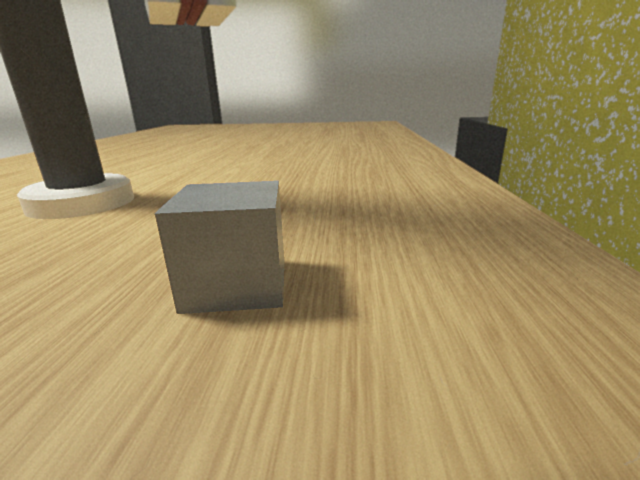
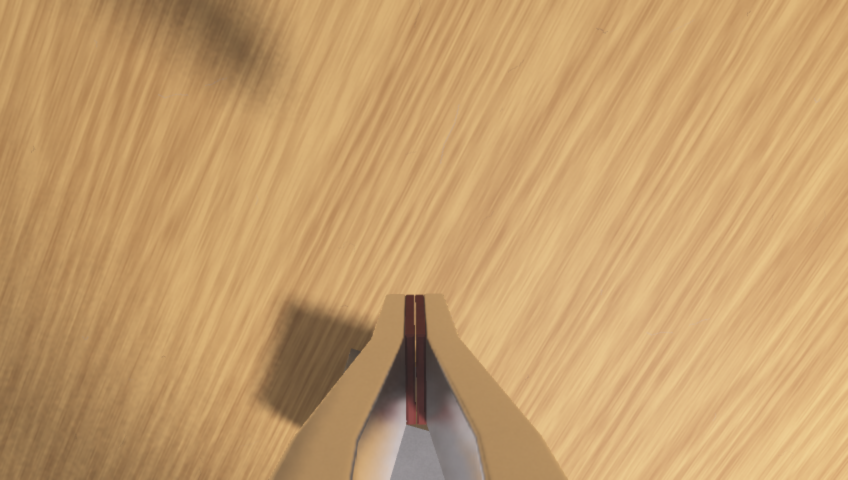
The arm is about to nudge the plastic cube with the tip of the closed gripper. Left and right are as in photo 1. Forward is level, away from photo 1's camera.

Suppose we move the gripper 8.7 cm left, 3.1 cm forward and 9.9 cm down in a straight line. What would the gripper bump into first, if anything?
Nothing
